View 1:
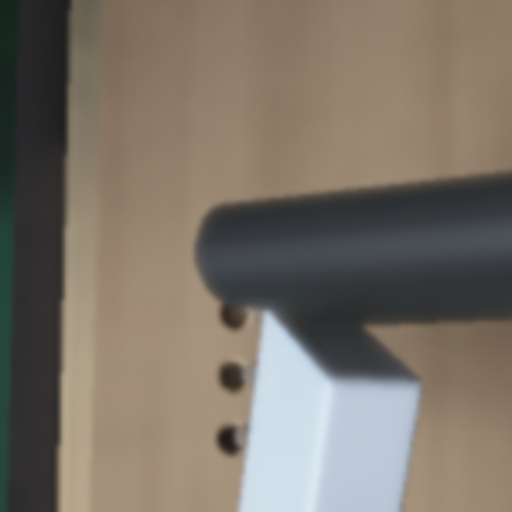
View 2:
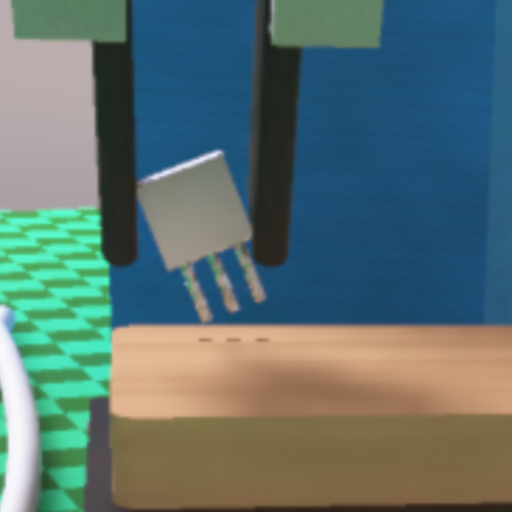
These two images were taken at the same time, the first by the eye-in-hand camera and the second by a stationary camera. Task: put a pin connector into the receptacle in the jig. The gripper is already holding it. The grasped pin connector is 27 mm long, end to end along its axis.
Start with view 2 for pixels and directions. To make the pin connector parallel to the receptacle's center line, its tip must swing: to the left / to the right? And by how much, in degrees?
left, 21.2 degrees
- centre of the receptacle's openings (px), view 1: (234, 376)
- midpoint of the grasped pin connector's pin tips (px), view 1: (255, 372)
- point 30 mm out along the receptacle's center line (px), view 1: (372, 351)
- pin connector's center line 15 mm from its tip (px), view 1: (307, 441)
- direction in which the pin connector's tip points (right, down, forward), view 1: [-0.26, -0.35, 0.90]
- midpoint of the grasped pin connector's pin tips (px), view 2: (234, 310)
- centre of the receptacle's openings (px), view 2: (234, 339)
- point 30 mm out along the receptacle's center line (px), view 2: (233, 170)
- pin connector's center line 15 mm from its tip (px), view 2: (202, 230)
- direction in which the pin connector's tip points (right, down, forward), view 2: [0.33, 0.88, 0.35]
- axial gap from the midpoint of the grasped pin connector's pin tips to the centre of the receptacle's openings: 5.4 mm
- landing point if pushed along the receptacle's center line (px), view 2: (234, 340)
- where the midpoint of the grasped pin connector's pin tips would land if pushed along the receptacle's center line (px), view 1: (236, 376)
